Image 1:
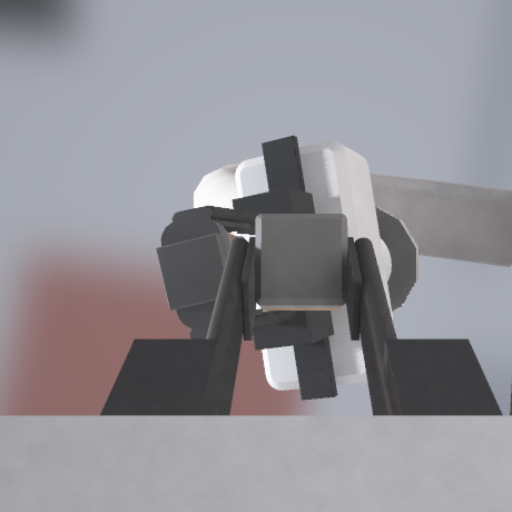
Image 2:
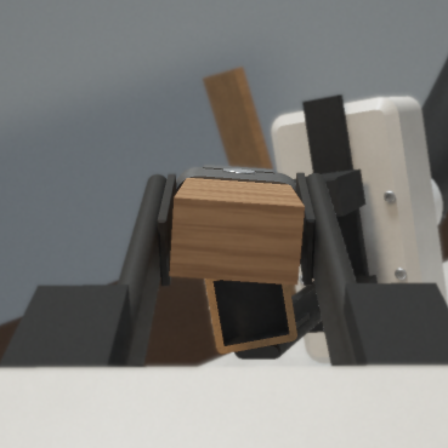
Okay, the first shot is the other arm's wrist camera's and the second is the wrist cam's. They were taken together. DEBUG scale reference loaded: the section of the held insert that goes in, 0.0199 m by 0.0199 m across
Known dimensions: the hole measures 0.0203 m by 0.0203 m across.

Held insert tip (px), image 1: (192, 271)
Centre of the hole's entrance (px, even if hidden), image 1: (301, 269)
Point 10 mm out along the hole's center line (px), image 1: (301, 273)
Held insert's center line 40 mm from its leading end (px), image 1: (217, 273)
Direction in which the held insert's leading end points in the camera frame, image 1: [-0.06, -0.02, -1.00]
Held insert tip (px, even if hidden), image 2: (236, 200)
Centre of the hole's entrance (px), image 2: (251, 308)
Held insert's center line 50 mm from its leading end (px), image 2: (236, 230)
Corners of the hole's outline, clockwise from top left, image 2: (212, 281), (279, 269), (289, 334), (224, 346)
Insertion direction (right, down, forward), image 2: [-0.09, -0.08, 0.99]
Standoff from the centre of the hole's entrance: 3 mm
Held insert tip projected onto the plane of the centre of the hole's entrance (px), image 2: (235, 199)
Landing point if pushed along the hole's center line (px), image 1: (191, 270)
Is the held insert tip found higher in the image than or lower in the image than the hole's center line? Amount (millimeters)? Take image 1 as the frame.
0 mm
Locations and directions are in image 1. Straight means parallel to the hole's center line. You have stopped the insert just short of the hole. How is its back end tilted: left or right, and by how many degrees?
Right, 3°
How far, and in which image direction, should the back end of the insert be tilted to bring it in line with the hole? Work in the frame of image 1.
3° to the left
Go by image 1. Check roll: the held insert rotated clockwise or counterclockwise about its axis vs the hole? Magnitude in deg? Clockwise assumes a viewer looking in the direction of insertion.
Clockwise, 13°
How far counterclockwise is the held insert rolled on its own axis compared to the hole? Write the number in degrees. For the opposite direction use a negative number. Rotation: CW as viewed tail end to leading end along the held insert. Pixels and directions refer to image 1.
-13
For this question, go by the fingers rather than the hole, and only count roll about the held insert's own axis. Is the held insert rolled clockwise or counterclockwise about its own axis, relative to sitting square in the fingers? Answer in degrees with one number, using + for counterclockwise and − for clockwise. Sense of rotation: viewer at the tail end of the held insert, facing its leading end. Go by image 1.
-4
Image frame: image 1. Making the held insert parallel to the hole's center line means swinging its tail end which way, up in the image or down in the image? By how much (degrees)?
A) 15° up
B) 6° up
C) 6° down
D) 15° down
C
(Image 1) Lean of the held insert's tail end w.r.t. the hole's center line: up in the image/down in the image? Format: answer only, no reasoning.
Up
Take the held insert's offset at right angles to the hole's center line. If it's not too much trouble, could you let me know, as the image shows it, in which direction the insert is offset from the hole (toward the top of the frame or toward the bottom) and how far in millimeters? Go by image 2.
Toward the top of the frame, 33 mm
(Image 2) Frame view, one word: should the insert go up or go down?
down
